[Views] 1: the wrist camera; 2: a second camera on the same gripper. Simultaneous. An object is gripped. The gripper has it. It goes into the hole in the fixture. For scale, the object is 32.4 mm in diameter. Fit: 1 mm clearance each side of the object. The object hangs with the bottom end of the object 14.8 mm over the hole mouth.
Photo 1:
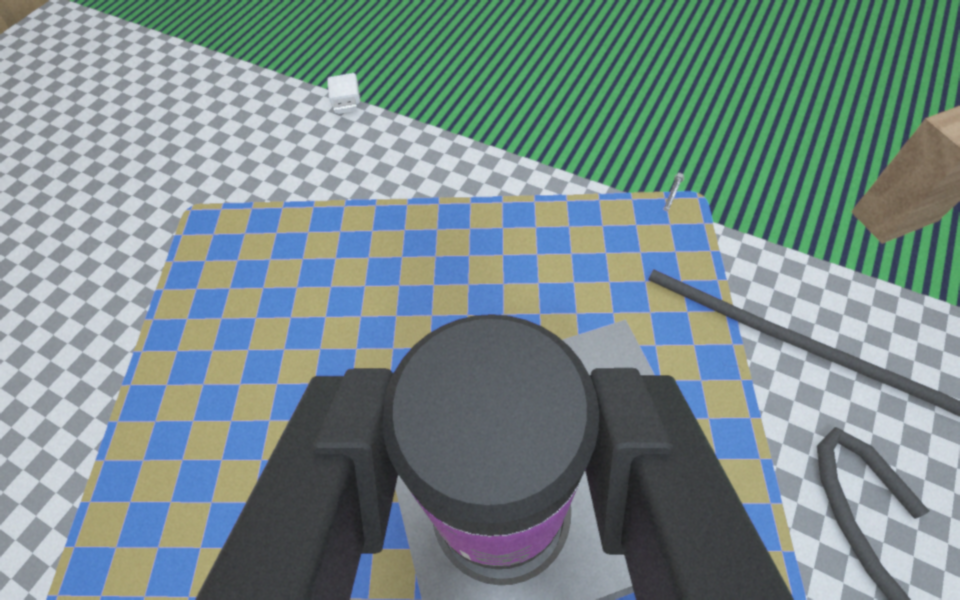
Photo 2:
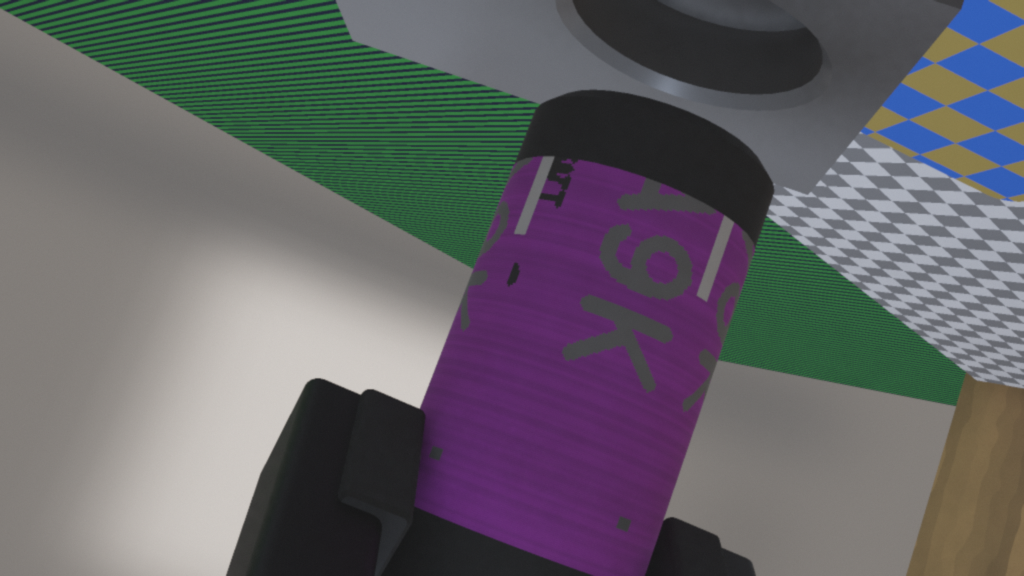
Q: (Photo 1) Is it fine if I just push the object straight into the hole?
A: Yes. It's lined up and straight, so guide it straight in.
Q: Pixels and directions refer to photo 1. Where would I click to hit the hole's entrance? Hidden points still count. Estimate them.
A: (501, 507)
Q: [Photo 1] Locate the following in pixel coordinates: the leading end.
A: (498, 498)
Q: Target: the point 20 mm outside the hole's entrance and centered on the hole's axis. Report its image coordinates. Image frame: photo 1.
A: (499, 491)
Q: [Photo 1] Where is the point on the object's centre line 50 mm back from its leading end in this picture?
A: (492, 438)
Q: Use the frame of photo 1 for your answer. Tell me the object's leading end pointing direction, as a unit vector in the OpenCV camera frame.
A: [0.05, 0.51, 0.86]
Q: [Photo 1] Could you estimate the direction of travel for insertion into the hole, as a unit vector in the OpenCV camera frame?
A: [0.05, 0.51, 0.86]
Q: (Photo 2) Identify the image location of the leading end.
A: (656, 143)
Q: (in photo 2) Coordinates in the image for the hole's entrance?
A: (689, 42)
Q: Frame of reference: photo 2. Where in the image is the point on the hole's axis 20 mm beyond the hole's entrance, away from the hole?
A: (639, 179)
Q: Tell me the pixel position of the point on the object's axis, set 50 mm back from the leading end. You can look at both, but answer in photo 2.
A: (522, 512)
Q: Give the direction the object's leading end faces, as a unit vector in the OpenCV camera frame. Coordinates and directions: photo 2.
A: [0.35, -0.92, 0.17]
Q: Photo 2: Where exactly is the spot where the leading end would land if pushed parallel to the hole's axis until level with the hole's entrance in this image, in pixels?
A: (693, 42)
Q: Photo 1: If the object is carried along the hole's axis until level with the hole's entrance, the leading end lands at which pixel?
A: (500, 509)
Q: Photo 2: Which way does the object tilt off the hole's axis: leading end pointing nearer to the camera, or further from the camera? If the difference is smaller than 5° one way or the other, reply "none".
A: none
